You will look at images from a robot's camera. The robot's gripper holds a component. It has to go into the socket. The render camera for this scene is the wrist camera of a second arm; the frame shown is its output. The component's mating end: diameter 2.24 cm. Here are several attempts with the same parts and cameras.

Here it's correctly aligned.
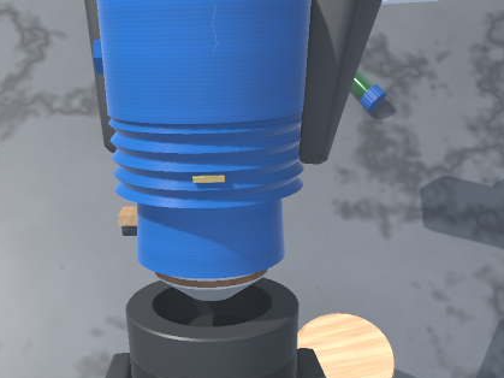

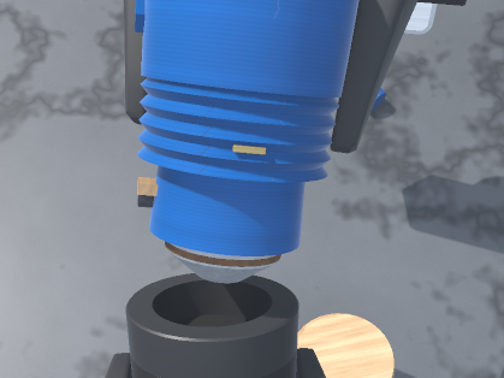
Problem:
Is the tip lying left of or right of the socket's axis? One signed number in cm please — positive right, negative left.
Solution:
+0.17

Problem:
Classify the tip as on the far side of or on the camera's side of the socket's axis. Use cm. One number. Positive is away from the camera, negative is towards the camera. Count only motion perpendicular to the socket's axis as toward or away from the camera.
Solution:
-0.13

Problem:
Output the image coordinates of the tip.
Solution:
[220, 275]

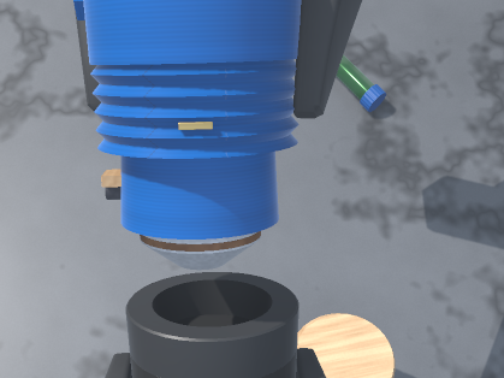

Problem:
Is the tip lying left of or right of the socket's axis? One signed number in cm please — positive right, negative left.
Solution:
-0.19

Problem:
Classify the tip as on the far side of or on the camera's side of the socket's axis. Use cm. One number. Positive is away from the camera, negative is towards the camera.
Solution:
-0.44

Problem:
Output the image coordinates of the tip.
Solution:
[201, 262]

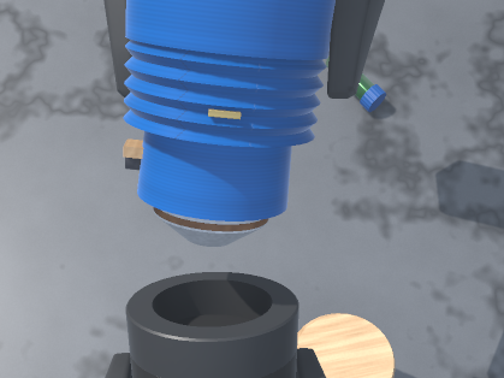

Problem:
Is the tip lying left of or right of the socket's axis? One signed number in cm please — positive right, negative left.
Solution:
-0.04

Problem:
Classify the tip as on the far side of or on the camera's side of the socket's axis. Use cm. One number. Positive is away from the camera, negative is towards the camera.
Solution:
+0.33

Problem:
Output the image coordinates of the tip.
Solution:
[208, 238]

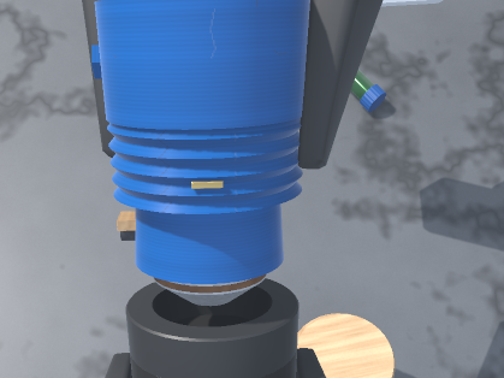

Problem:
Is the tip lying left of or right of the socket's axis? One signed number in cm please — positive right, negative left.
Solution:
-0.03

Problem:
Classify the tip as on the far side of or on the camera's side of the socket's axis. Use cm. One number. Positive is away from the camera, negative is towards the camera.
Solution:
-0.08

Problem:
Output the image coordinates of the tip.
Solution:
[210, 297]

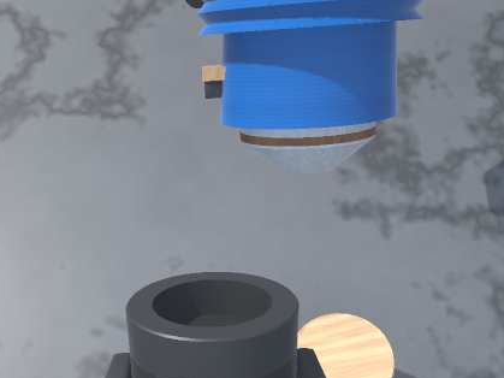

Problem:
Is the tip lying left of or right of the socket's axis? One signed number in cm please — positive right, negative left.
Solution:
+1.74

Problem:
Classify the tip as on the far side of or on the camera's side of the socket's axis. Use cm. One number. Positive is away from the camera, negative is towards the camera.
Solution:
-0.56

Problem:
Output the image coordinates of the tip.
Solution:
[306, 168]

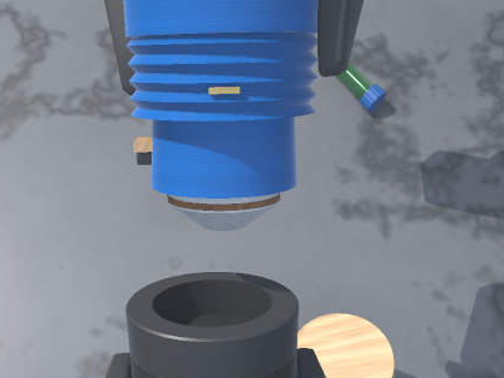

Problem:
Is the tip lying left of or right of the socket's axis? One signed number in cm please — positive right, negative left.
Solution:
+0.28

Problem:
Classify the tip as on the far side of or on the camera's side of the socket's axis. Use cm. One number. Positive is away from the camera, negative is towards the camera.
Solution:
+0.78

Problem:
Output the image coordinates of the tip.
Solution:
[224, 225]
